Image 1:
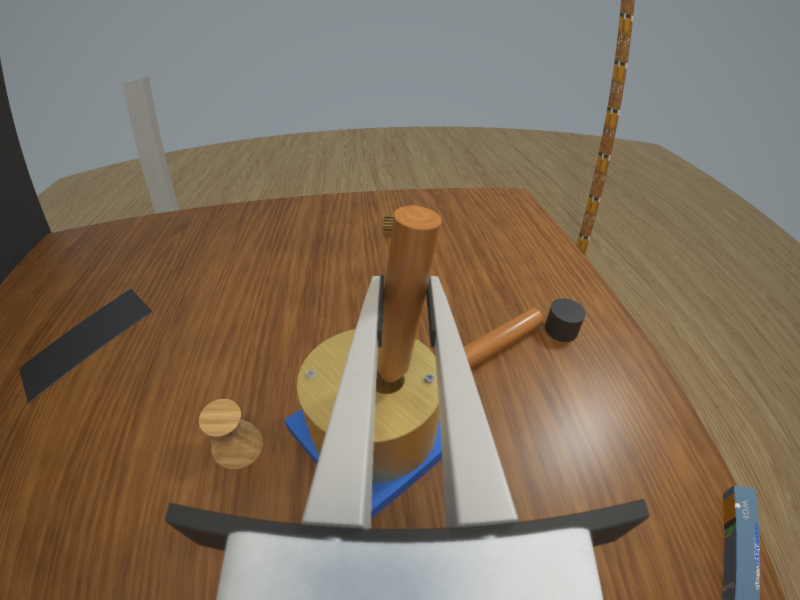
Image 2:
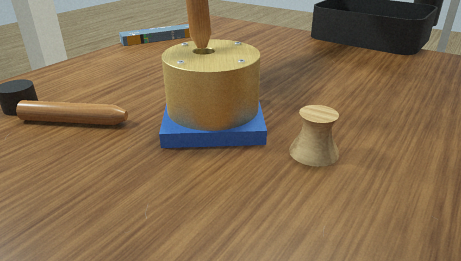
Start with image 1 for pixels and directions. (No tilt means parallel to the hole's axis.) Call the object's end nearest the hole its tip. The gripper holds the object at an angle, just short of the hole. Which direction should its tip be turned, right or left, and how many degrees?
Right, 7 degrees

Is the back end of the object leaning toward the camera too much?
Yes

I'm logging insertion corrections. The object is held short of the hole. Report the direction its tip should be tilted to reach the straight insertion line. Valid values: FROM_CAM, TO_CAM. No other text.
TO_CAM

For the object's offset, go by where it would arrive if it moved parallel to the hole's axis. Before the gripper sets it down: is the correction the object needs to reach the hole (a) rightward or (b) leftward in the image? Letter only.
b

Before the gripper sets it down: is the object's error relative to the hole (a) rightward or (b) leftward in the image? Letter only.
a
